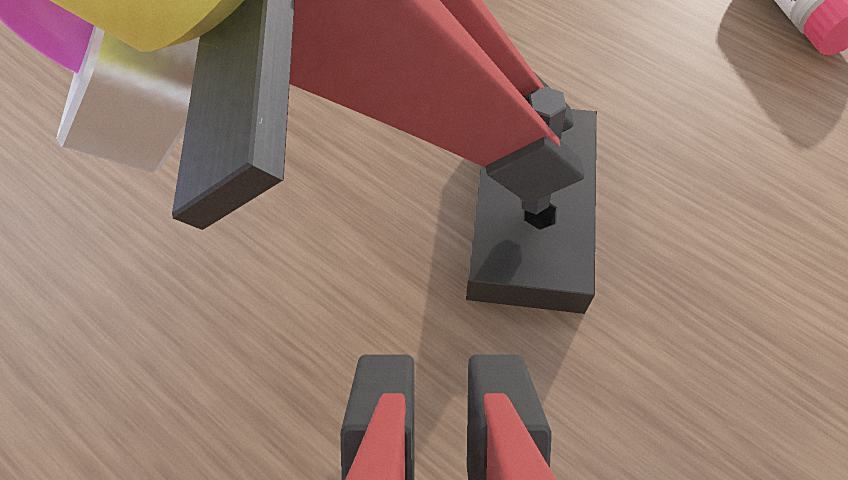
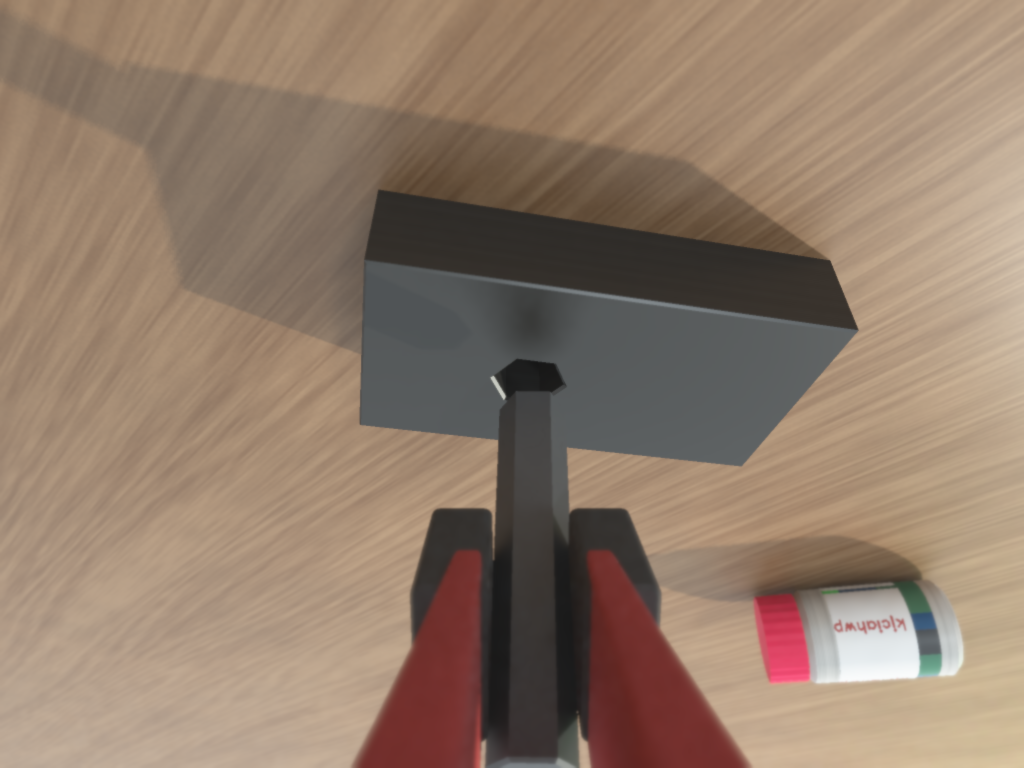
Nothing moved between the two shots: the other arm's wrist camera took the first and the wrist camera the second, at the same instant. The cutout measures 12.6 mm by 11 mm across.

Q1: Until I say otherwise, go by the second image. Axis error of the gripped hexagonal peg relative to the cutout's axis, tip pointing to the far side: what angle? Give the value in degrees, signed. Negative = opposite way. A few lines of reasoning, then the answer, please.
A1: If it were straight, the gripped hexagonal peg would be seen about 54° from end-on
It's seen about 50° from end-on
Its tail end leans 54 - 50 = 4° to the near side, so its tip points to the far side
Answer: 4
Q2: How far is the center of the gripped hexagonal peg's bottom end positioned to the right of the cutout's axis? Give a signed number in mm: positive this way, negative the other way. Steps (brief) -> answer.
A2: Tip at (532, 408), cutout at (529, 382)
Gap along the axis ≈ 7.9 mm
Pushed straight in, it lands at (531, 370)
Its miss has a component of 3.0 px right
Scale that way ≈ 5.74 px/mm
Offset = 3.0 / 5.74 = 0.5 mm
Answer: 0.5
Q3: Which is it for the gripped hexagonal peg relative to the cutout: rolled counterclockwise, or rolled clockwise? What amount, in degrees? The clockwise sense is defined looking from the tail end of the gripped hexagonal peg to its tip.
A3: Counterclockwise, 11°
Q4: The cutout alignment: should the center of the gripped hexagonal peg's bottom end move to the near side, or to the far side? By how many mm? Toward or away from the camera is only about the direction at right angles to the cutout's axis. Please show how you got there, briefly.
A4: The second image: tip at (532, 408), cutout at (529, 382)
The first image: tip at (534, 201), cutout at (540, 213)
Let g be the gap along the axis, d the offset away from the second image's camera, and s the offset to the right in the second image
s ≈ 0.5 mm
In the second image it looks 4.3 mm out along the axis: 0.79 g + 0.62 d = 4.3
In the first image it looks -3.1 mm across the axis (right is positive): 0.92 d - 0.38 s = -3.1
Solving: g = 7.9 mm, d = -3.2 mm
Answer: Far side, 3.2 mm
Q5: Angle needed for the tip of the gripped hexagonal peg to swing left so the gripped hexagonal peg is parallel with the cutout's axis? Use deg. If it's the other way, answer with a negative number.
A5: 1
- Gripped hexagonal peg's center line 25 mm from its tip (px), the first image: (539, 160)
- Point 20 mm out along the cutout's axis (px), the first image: (548, 182)
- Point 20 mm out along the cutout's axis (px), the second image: (530, 481)
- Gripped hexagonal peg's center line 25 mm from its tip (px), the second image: (532, 543)
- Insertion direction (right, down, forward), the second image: [0.01, -0.79, 0.62]
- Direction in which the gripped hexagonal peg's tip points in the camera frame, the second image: [0.02, -0.75, 0.67]
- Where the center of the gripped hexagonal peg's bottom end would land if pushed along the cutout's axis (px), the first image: (531, 213)
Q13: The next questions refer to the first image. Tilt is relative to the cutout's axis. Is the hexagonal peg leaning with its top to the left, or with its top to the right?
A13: Top to the left
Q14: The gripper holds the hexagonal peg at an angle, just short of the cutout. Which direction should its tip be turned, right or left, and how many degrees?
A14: Left, 3 degrees
